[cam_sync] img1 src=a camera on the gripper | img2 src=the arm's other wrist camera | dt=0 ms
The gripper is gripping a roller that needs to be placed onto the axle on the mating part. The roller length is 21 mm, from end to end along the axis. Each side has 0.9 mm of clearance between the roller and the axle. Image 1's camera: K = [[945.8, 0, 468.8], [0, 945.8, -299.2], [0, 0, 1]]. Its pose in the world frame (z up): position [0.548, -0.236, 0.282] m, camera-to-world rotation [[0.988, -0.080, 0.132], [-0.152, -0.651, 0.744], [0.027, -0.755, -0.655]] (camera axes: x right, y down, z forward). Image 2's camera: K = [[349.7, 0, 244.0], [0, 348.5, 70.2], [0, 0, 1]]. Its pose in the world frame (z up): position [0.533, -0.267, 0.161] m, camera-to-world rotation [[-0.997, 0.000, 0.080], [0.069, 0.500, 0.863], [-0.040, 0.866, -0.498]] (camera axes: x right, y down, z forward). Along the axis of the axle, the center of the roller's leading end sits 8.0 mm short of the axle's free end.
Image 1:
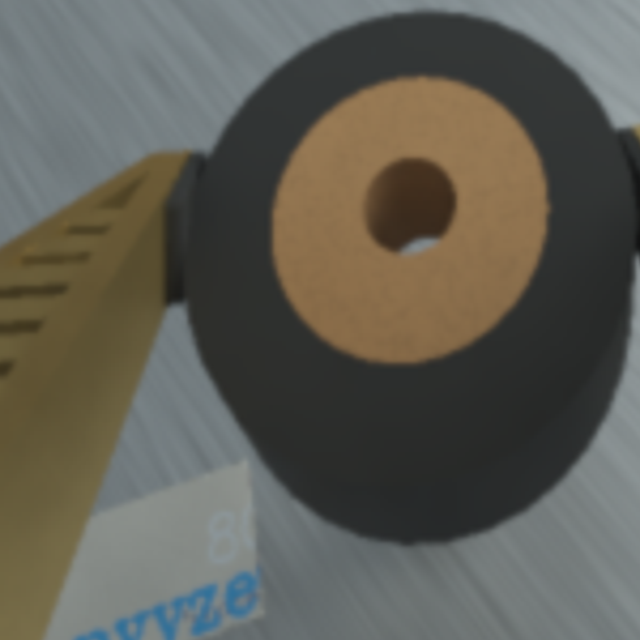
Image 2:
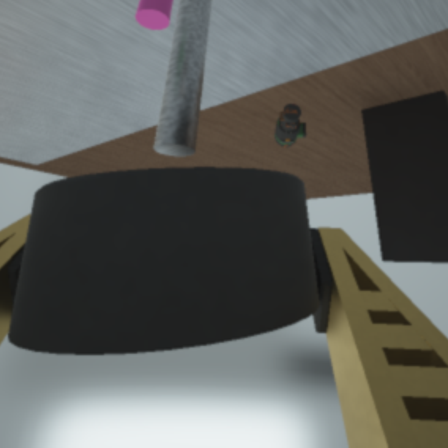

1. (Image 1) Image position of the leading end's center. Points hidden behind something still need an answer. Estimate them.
[428, 282]
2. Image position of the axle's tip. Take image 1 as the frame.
[442, 306]
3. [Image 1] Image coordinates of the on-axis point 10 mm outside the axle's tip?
[443, 279]
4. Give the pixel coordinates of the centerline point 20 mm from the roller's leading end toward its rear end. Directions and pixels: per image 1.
[410, 207]
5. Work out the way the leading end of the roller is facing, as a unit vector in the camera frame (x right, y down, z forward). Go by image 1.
[0.08, 0.80, 0.60]
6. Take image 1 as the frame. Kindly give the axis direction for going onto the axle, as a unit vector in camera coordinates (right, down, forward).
[-0.03, 0.76, 0.66]
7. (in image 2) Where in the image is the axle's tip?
[174, 150]
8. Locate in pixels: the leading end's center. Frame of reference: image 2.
[178, 189]
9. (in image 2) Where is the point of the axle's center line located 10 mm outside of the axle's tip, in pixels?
[167, 198]
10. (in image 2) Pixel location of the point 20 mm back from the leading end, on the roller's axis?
[176, 303]
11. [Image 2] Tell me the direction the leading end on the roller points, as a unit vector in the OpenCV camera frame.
[-0.06, -0.90, 0.42]
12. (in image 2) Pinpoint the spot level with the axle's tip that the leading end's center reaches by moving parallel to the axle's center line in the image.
[183, 151]
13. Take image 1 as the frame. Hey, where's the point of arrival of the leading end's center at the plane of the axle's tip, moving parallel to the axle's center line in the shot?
[428, 304]
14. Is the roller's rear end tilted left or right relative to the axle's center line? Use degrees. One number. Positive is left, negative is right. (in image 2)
-6
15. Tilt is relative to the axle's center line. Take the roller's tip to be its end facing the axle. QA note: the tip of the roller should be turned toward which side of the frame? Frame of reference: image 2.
Right
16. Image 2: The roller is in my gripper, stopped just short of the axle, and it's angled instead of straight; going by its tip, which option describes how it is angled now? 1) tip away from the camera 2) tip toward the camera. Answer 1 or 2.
2
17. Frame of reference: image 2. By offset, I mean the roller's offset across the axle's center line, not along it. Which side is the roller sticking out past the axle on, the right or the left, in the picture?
right
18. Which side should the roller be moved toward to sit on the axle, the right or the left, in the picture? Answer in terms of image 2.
left
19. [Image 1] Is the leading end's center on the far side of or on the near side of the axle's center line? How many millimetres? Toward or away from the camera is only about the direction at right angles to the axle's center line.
Far side, 0.3 mm
